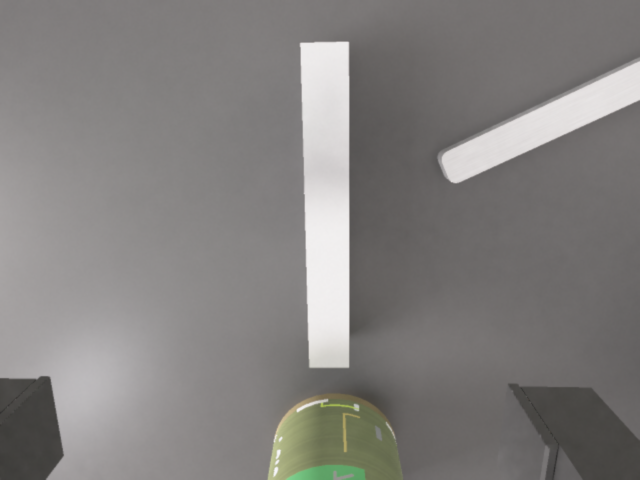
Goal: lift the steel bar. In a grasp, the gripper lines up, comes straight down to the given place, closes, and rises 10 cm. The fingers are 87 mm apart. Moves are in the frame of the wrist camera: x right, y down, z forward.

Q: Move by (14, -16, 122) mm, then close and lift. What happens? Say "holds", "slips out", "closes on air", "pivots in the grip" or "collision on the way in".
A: holds

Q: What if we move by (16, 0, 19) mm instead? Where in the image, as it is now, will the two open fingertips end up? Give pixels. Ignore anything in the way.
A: (169, 389) and (540, 395)

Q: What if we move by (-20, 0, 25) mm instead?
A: (30, 379) and (379, 385)
